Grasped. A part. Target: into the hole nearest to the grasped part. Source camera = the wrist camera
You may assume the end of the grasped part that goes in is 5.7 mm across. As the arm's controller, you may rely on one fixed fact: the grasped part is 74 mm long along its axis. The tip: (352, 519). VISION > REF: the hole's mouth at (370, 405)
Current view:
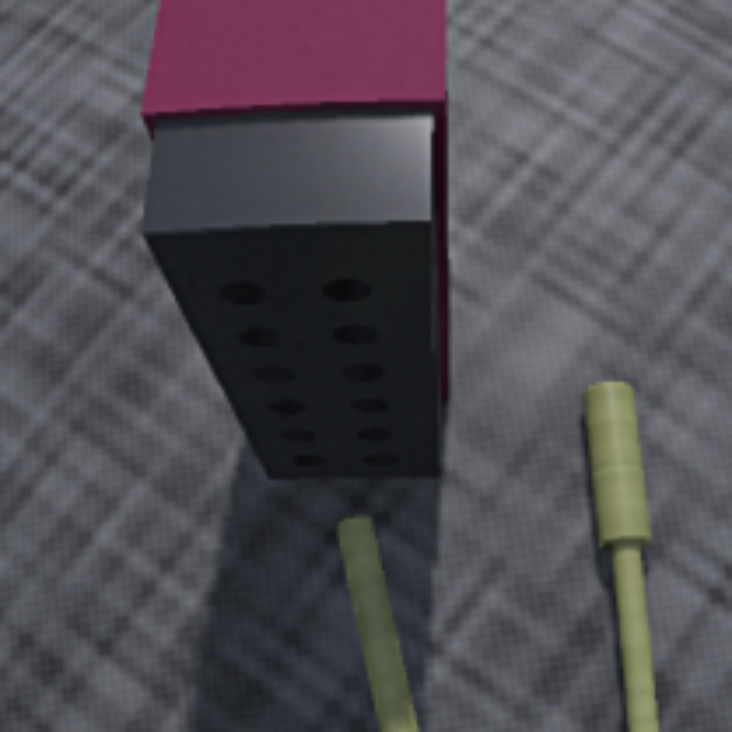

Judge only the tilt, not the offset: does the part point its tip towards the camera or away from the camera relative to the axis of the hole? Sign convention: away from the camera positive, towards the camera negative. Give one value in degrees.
+4

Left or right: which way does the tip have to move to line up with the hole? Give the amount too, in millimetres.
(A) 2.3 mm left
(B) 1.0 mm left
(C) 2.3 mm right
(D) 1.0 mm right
C

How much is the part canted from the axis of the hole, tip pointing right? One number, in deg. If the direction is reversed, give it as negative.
-13

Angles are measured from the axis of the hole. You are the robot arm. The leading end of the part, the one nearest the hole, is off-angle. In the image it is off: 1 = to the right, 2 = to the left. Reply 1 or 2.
2

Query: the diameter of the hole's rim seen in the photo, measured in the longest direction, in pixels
40 px

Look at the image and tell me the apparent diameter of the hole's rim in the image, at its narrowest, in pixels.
15 px

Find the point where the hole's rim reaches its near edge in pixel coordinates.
(370, 398)

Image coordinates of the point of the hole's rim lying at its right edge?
(390, 406)

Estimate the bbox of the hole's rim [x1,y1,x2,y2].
[349, 398, 390, 413]

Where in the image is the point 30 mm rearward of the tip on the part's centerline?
(392, 699)

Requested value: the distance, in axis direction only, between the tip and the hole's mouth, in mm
19.6 mm

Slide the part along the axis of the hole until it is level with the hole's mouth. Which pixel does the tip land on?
(355, 406)

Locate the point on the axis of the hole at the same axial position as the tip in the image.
(367, 519)
